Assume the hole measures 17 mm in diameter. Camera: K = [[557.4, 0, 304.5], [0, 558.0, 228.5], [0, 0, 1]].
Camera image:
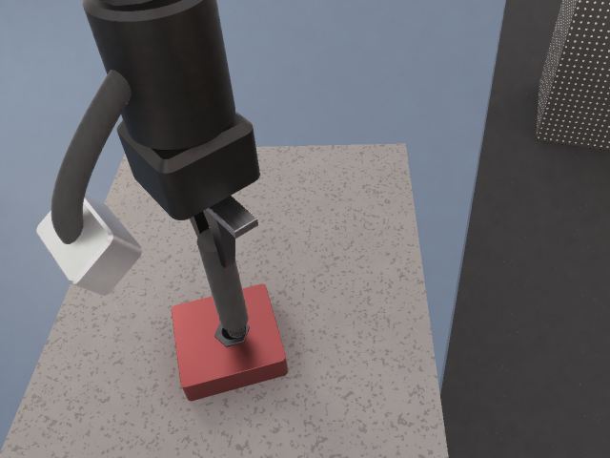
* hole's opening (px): (231, 330)
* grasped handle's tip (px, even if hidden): (237, 330)
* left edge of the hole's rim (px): (221, 333)
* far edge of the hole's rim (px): (229, 322)
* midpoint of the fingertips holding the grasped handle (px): (216, 252)
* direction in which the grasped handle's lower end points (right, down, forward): [0.06, 0.69, 0.72]
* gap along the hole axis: 0.60 cm
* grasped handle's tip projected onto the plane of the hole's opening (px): (238, 334)
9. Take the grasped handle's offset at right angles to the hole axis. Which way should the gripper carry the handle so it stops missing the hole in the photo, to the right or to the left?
It should carry it to the left.
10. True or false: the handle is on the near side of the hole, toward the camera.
True
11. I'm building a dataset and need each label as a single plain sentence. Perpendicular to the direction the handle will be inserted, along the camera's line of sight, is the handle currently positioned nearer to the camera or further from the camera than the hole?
It is positioned nearer to the camera.
